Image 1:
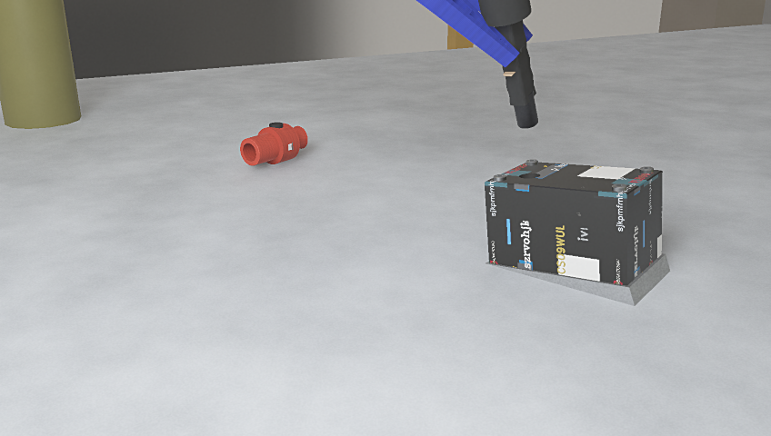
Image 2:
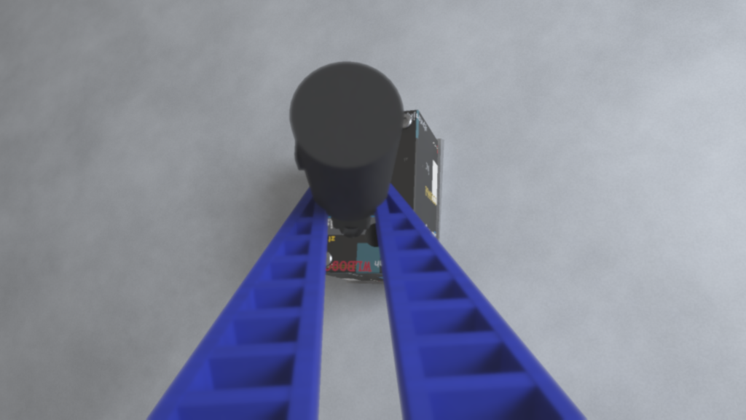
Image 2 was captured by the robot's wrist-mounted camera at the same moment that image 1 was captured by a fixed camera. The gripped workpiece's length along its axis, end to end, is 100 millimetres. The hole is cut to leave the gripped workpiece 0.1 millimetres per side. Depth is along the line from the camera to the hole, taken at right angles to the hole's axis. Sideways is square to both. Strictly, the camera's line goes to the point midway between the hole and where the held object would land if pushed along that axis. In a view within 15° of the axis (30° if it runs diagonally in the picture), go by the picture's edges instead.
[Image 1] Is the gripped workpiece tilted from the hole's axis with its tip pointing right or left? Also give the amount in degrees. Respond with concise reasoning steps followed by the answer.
Tip at (528, 123)
50 mm back along its center line: (508, 25)
If it were straight, that would be at (523, 15)
The difference has a component of 14.9 px left
At about 2.27 px/mm, that's 14.9 / 2.27 = 6.6 mm
Its back end leans asin(6.6 / 50) = 8° that way, so its tip points right
Final answer: right, 8°
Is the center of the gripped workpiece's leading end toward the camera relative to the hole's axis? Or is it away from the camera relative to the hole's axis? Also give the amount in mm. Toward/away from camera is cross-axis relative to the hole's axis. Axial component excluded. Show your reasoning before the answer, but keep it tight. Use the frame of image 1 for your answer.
Image 1: tip at (528, 123), hole at (529, 175)
Image 2: tip at (351, 225), hole at (376, 234)
Let g be the gap along the axis, d the offset away from image 1's camera, and s the offset to the right in image 1
s ≈ 0.2 mm
In image 1 it looks 25.0 mm out along the axis: 0.97 g + 0.24 d = 25.0
In image 2 it looks 1.0 mm across the axis (down is positive): 0.82 d - 0.58 s = 1.0
Solving: g = 25.4 mm, d = 1.4 mm
Final answer: away, 1.4 mm
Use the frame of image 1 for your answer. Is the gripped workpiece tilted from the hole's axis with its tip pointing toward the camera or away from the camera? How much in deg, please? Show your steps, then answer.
If it were straight, the gripped workpiece would be seen about 80° from end-on
It's seen about 61° from end-on
Its back end leans 80 - 61 = 19° toward the camera, so its tip points away from the camera
Final answer: away, 19°
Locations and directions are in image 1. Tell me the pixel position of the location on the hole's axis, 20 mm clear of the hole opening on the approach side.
(528, 135)
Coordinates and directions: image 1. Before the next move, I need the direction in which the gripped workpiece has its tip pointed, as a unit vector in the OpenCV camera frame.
[0.28, 0.79, 0.54]
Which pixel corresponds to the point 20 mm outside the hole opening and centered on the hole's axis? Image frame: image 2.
(360, 226)
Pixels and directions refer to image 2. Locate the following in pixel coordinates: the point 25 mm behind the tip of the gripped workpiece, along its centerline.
(351, 208)
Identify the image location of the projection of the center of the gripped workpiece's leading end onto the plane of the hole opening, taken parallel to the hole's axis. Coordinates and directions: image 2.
(373, 236)
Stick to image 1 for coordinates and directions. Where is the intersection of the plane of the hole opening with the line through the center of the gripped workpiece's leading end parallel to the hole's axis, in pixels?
(530, 175)
